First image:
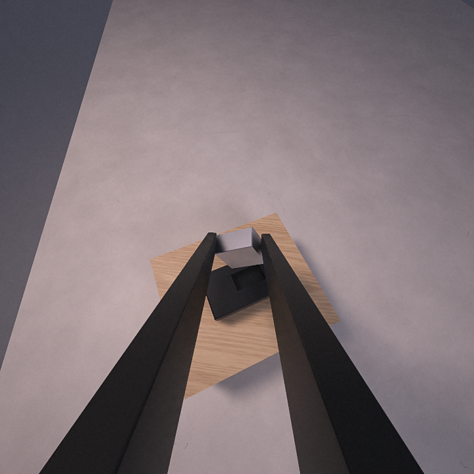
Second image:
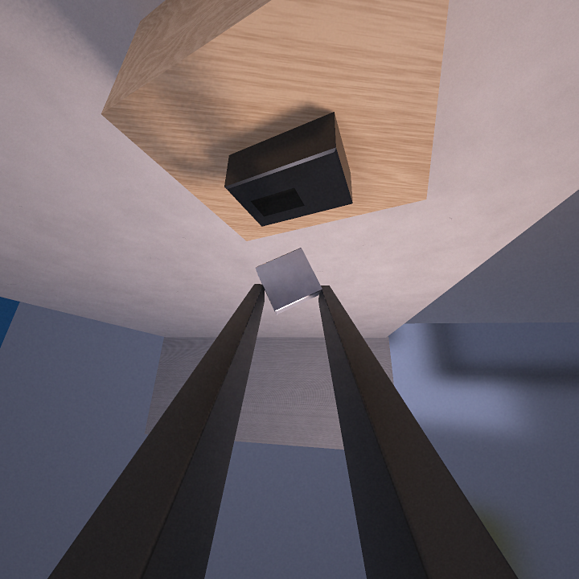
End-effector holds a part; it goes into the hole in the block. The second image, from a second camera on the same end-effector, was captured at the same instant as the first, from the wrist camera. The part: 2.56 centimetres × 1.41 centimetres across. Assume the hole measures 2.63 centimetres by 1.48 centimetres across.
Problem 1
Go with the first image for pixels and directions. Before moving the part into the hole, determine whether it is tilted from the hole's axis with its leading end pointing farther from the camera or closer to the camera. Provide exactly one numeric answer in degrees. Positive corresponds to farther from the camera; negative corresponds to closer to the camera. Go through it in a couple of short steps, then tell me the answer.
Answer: Leading end at [248, 257]
20 mm back along its center line: [236, 243]
If it were straight, that would be at [250, 246]
The difference has a component of 1.0 px farther from the camera
At about 1.47 px/mm, that's 1.0 / 1.47 = 0.7 mm
Its tail end leans asin(0.7 / 20) = 2° that way, so its leading end points closer to the camera
Final answer: -2
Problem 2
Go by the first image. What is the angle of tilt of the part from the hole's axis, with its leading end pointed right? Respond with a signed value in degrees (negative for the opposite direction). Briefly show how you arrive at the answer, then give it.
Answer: Leading end at [248, 257]
20 mm back along its center line: [236, 243]
If it were straight, that would be at [250, 246]
The difference has a component of 14.8 px left
At about 1.6 px/mm, that's 14.8 / 1.6 = 9.2 mm
Its tail end leans asin(9.2 / 20) = 27° that way, so its leading end points right
Final answer: 27
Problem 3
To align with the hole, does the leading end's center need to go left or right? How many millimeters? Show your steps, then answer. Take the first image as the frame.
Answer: Leading end at [248, 257], hole at [248, 276]
Gap along the axis ≈ 32.9 mm
Pushed straight in, it lands at [246, 269]
Its miss has a component of 3.2 px left
Scale that way ≈ 1.18 px/mm
Offset = 3.2 / 1.18 = 2.7 mm
Final answer: right, 2.7 mm
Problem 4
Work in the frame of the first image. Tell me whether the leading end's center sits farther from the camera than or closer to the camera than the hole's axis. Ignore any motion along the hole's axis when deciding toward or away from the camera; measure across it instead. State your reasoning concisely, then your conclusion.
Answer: The first image: leading end at [248, 257], hole at [248, 276]
The second image: leading end at [278, 261], hole at [277, 203]
Let g be the gap along the axis, d the offset away from the first image's camera, and s the offset to the right in the first image
s ≈ -2.7 mm
In the first image it looks 13.4 mm out along the axis: 0.25 g + 0.97 d + 0.03 s = 13.4
In the second image it looks 29.2 mm out along the axis: 0.77 g + 0.63 d - 0.07 s = 29.2
Solving: g = 33.3 mm, d = 5.3 mm
Final answer: farther
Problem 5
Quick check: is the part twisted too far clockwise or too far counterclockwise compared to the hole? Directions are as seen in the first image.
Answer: clockwise
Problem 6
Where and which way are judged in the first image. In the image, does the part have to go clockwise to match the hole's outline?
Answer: No.
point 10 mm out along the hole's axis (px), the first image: [249, 273]
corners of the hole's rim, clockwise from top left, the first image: [230, 274], [258, 263], [266, 278], [237, 291]
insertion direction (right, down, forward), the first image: [-0.01, 0.43, 0.91]
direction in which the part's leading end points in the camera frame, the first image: [0.44, 0.50, 0.75]
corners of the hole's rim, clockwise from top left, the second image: [250, 201], [294, 187], [304, 205], [263, 216]
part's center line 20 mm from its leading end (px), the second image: [294, 295]
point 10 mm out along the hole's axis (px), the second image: [276, 218]
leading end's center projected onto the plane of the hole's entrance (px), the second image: [281, 210]
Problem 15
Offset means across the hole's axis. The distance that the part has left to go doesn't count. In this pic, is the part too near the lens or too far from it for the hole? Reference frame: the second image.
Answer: Too far
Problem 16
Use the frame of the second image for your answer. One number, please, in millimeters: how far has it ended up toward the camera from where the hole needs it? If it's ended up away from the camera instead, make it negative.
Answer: -5.8 mm
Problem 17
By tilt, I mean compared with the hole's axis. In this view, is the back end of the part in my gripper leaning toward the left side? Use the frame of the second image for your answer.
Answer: No
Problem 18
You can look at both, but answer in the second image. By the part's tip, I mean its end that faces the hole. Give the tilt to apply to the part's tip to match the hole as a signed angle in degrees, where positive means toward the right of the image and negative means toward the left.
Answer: +27°
